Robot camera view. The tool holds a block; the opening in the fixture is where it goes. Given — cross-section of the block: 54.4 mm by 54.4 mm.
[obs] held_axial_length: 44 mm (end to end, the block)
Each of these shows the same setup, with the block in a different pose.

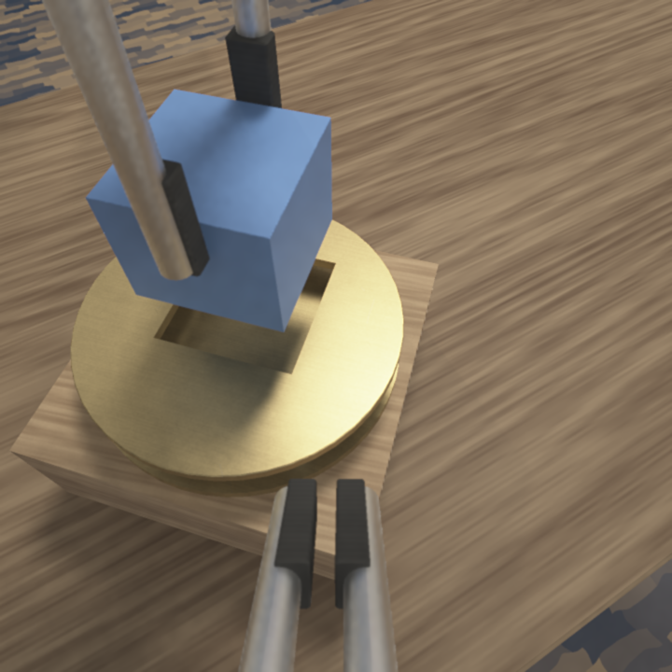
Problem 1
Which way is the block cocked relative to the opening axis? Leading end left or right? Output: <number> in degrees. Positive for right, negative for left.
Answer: 0

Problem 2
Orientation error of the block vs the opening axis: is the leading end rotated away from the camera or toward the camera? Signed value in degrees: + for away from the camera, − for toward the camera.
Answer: 0
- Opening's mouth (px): (249, 298)
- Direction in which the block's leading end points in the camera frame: [0.00, 0.55, 0.83]

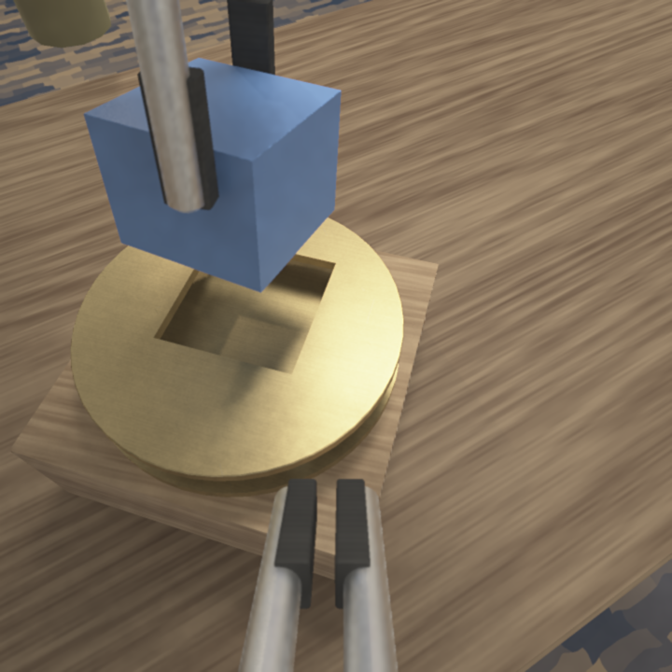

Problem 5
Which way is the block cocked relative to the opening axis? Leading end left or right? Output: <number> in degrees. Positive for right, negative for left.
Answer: -6

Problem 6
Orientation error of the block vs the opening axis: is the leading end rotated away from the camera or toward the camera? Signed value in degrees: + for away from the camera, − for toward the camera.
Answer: -10
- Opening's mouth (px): (249, 298)
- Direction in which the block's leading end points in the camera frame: [-0.05, 0.70, 0.71]

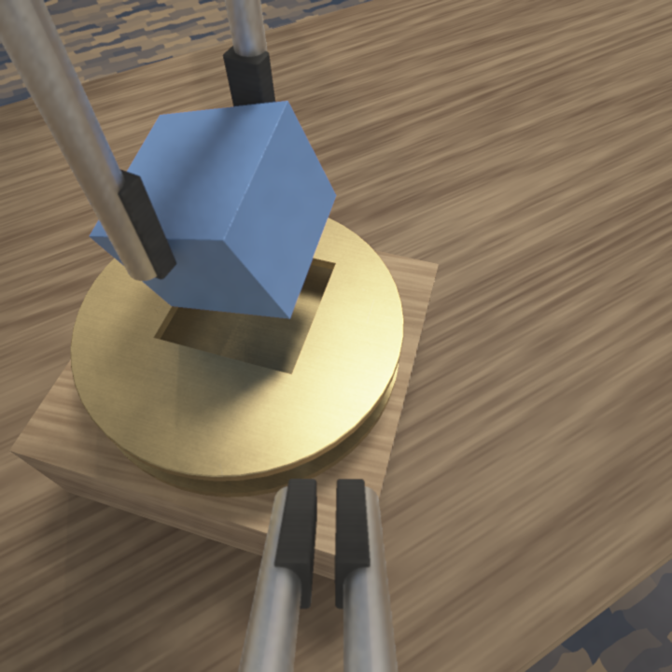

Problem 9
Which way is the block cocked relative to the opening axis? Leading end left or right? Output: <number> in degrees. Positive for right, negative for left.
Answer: 21
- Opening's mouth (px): (249, 298)
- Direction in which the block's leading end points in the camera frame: [0.35, 0.47, 0.81]

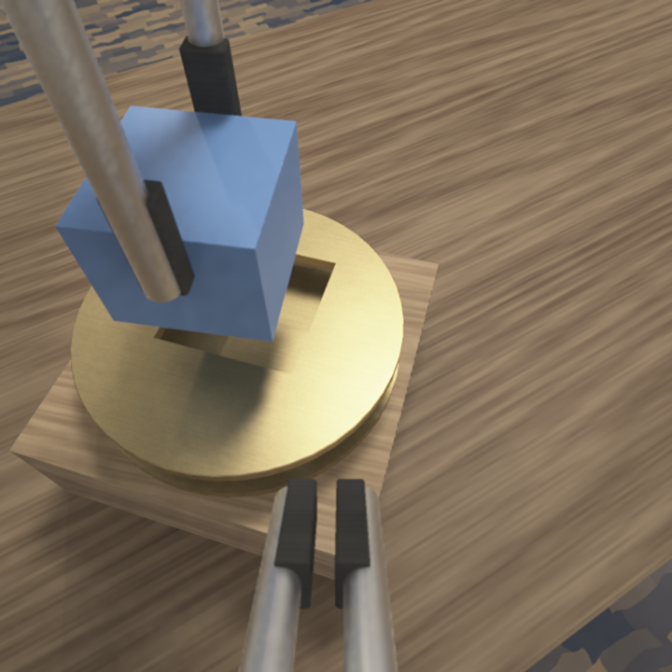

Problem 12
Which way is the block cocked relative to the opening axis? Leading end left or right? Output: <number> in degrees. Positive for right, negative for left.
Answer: 0

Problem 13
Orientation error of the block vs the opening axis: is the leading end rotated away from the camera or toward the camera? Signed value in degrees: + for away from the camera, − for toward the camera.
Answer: 0
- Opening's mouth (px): (249, 298)
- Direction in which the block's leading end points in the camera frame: [0.00, 0.55, 0.83]

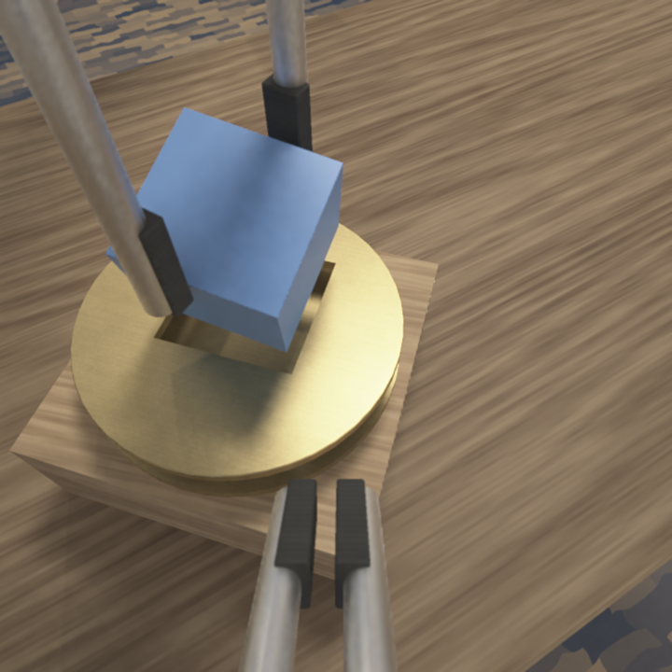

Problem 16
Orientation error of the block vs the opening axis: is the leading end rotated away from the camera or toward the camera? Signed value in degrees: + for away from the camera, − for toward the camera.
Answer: 19
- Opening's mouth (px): (249, 298)
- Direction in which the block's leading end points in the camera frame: [-0.03, 0.25, 0.97]

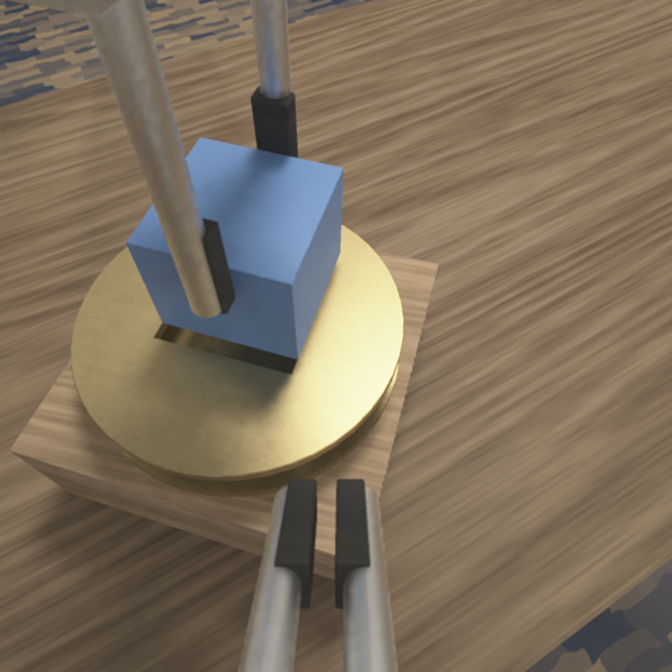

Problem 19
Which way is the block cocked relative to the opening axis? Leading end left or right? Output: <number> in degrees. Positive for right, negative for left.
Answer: -1

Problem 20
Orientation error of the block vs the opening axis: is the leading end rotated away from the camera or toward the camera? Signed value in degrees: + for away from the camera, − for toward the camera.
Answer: 1
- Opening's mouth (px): (249, 298)
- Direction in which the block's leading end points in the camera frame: [-0.02, 0.55, 0.84]

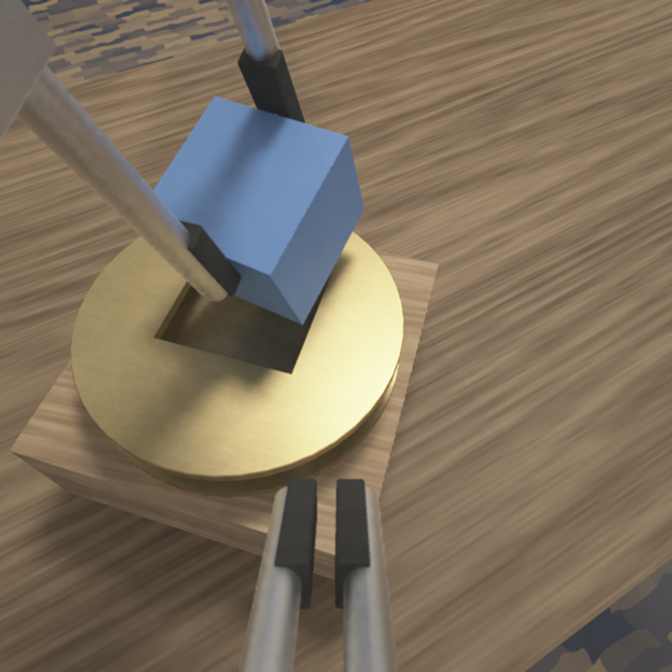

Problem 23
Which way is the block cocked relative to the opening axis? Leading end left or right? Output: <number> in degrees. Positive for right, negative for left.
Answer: 13

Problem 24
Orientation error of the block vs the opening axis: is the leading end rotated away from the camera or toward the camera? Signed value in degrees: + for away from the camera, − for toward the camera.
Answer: 12
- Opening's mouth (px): (249, 298)
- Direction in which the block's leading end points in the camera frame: [0.17, 0.32, 0.93]

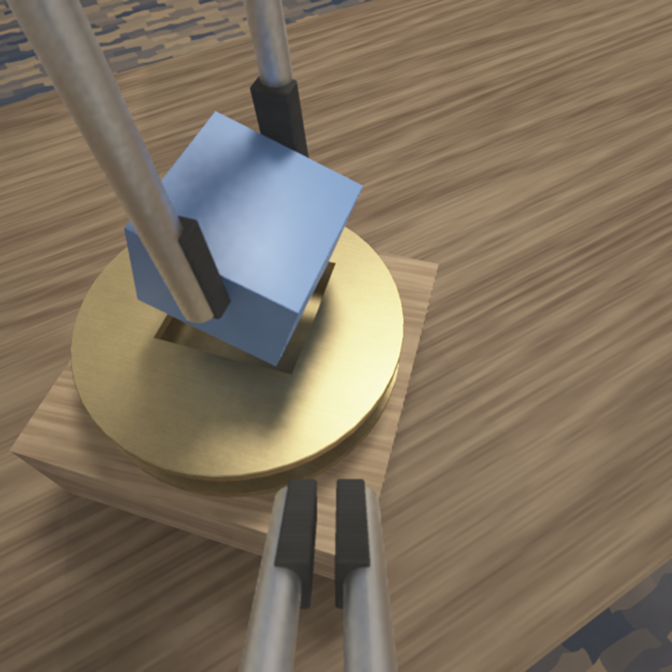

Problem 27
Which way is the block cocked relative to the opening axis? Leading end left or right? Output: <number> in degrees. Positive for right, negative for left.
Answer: -11

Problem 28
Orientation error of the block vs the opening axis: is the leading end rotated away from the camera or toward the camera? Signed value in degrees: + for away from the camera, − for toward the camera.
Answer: 13
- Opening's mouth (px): (249, 298)
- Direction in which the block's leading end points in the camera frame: [-0.25, 0.40, 0.88]
